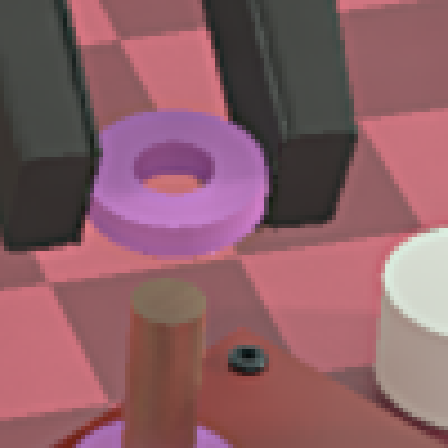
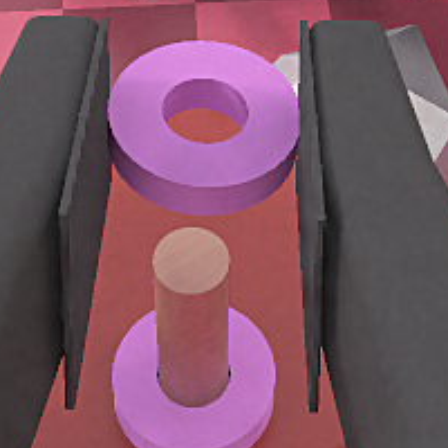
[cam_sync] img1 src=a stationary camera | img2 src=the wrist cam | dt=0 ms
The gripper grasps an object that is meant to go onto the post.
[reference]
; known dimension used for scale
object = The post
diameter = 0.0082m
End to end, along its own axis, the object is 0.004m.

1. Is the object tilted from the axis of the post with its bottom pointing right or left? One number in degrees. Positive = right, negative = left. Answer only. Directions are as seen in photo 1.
3
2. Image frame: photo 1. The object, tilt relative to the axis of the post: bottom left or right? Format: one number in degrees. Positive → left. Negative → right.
-3
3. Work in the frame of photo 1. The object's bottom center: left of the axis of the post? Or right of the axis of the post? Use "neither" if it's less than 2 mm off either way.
neither
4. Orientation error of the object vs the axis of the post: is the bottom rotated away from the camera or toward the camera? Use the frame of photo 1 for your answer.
Away
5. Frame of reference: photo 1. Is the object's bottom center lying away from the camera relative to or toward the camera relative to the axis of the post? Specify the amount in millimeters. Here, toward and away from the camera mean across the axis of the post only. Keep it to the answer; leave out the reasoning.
Toward, 3.7 mm
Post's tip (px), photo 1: [168, 301]
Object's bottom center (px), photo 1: [173, 200]
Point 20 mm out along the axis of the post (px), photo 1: [179, 149]
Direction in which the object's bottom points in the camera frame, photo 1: [0.05, 0.78, 0.63]
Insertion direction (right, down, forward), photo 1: [-0.01, 0.83, 0.56]
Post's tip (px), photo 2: [191, 260]
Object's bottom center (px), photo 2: [202, 140]
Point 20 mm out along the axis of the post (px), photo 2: [188, 143]
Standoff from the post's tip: 16.0 mm
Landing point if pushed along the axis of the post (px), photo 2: [203, 232]
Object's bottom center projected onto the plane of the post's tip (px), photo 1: [165, 321]
